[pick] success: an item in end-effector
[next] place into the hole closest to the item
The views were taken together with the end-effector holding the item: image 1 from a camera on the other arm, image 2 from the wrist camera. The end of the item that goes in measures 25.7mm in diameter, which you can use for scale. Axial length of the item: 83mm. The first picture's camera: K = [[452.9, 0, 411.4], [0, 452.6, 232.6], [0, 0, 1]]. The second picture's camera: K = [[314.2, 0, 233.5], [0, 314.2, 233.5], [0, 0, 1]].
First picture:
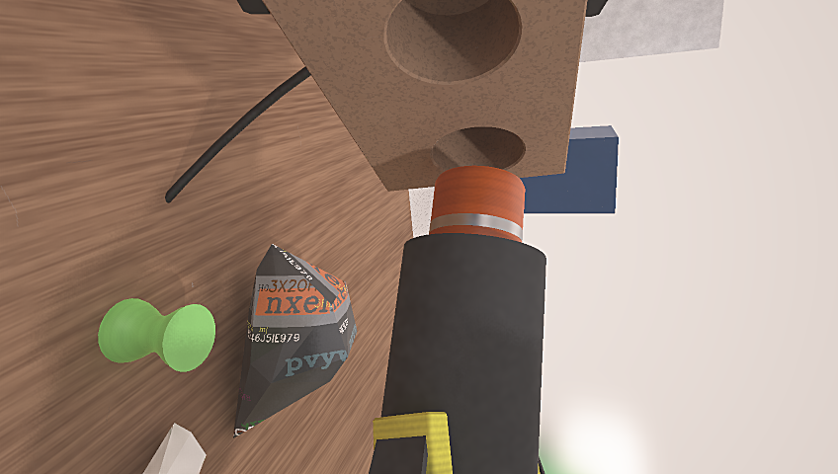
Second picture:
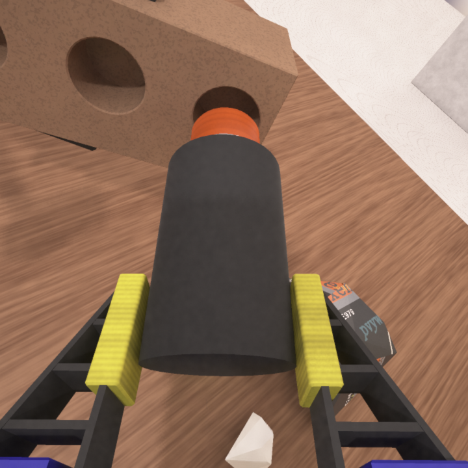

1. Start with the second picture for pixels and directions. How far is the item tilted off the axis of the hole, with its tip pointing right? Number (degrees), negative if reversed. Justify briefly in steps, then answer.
Tip at [225, 134]
50 mm back along its center line: [221, 251]
If it were straight, that would be at [220, 238]
The difference has a component of 2.4 px right
At about 3.42 px/mm, that's 2.4 / 3.42 = 0.7 mm
Its rear end leans asin(0.7 / 50) = 1° that way, so its tip points left
=> -1
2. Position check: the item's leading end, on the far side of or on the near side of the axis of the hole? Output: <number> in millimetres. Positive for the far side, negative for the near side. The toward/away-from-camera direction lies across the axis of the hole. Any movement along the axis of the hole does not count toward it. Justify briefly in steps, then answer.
The second picture: tip at [225, 134], hole at [226, 120]
The first picture: tip at [479, 184], hole at [477, 154]
Let g be the gap along the axis, d the offset away from the second picture's camera, and s the offset to the right in the second picture
s ≈ 0.0 mm
In the second picture it looks 5.1 mm out along the axis: 0.53 g + 0.85 d = 5.1
In the first picture it looks 8.6 mm out along the axis: 0.86 g + 0.19 d + 0.48 s = 8.6
Solving: g = 10.1 mm, d = -0.3 mm
=> -0.3
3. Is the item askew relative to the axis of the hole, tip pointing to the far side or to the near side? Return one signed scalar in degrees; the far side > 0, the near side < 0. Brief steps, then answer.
Tip at [225, 134]
50 mm back along its center line: [221, 251]
If it were straight, that would be at [220, 238]
The difference has a component of 14.0 px to the far side
At about 2.02 px/mm, that's 14.0 / 2.02 = 6.9 mm
Its rear end leans asin(6.9 / 50) = 8° that way, so its tip points to the near side
=> -8
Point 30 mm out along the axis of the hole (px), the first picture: [481, 249]
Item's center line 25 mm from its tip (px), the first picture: [472, 268]
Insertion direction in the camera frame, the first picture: [0.01, -0.93, 0.37]
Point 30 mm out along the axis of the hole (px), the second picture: [223, 169]
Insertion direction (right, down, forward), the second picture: [0.01, -0.78, 0.62]
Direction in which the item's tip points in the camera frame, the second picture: [0.01, -0.86, 0.50]
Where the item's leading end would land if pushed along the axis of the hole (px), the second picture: [226, 119]
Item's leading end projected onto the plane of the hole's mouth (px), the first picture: [478, 153]
